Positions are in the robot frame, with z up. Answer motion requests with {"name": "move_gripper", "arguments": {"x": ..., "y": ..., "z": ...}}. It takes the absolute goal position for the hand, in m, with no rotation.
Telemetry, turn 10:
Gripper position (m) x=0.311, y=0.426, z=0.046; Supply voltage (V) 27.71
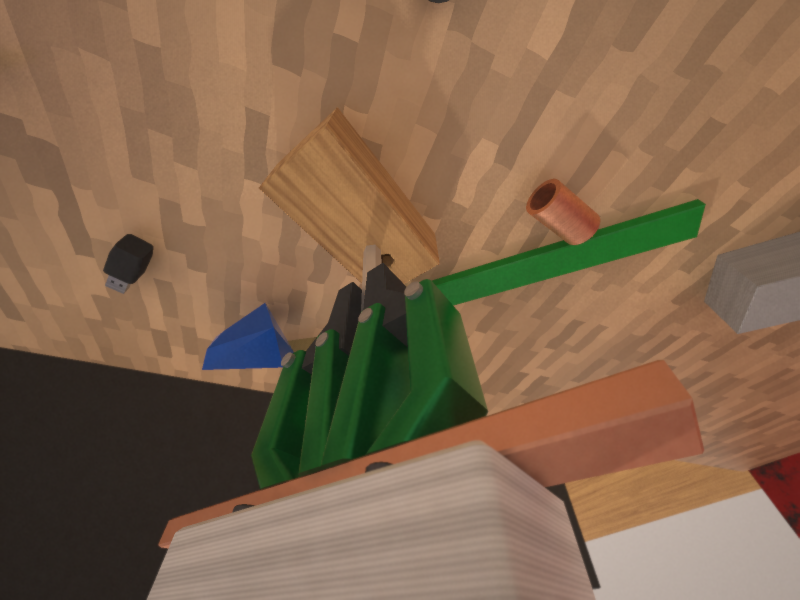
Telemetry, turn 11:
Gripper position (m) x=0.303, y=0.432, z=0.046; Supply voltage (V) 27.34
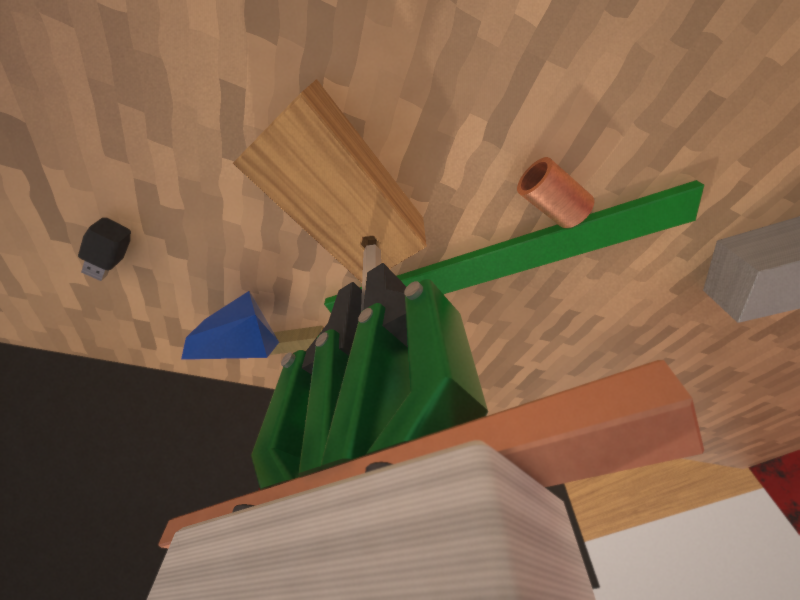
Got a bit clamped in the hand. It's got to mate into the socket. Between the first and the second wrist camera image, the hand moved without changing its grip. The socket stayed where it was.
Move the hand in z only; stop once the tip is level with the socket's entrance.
{"name": "move_gripper", "arguments": {"x": 0.303, "y": 0.432, "z": 0.045}}
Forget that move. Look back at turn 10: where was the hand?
x=0.311, y=0.426, z=0.046
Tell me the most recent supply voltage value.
27.34 V
